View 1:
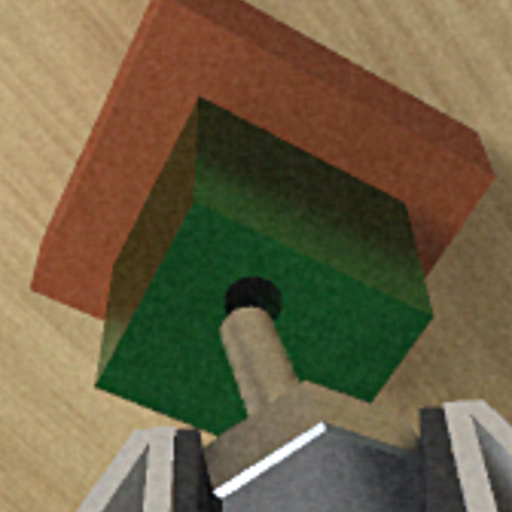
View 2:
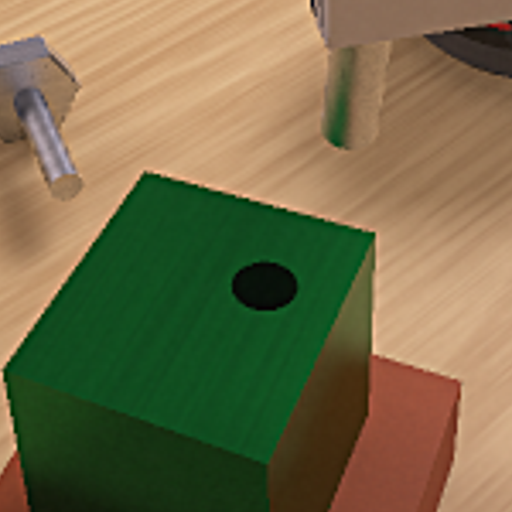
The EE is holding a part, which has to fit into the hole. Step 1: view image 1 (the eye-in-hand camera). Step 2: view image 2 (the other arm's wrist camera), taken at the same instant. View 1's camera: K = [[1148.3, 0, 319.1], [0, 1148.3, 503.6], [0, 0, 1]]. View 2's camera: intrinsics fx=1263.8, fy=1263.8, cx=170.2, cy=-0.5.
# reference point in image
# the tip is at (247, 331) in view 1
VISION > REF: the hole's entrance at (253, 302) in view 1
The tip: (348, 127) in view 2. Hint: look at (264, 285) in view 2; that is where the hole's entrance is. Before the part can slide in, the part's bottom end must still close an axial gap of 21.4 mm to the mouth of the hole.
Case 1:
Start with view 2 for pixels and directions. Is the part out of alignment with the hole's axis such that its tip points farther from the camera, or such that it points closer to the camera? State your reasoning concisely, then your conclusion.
Tip at (348, 127)
10 mm back along its center line: (357, 62)
If it were straight, that would be at (350, 50)
The difference has a component of 10.5 px closer to the camera
At about 5.87 px/mm, that's 10.5 / 5.87 = 1.8 mm
Its tail end leans asin(1.8 / 10) = 10° that way, so its tip points farther from the camera
Answer: Farther

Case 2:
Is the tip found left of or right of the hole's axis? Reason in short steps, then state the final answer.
Tip at (348, 127), hole at (264, 285)
Gap along the axis ≈ 21.4 mm
Pushed straight in, it lands at (344, 273)
Its miss has a component of 80.2 px right
Scale that way ≈ 8.83 px/mm
Offset = 80.2 / 8.83 = 9.1 mm
Answer: Right

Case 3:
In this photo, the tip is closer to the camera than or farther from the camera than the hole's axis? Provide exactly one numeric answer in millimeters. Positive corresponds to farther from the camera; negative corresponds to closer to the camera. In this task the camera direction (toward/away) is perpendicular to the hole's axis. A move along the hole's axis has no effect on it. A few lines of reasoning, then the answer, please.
View 2: tip at (348, 127), hole at (264, 285)
View 1: tip at (247, 331), hole at (253, 302)
Let g be the gap along the axis, d the offset away from view 2's camera, and s the offset to the right in view 2
s ≈ 9.1 mm
In view 2 it looks 16.1 mm out along the axis: 0.69 g + 0.72 d - 0.03 s = 16.1
In view 1 it looks -0.7 mm across the axis (right is positive): -0.99 d + 0.15 s = -0.7
Solving: g = 21.6 mm, d = 2.1 mm
Answer: 2.1
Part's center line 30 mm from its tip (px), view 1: (314, 498)
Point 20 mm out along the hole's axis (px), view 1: (255, 393)
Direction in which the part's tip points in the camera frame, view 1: [-0.25, -0.61, 0.75]
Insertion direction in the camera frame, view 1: [-0.06, -0.66, 0.75]
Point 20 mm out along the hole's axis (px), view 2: (261, 150)
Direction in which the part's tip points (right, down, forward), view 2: [0.00, 0.72, 0.69]
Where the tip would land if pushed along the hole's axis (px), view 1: (245, 236)
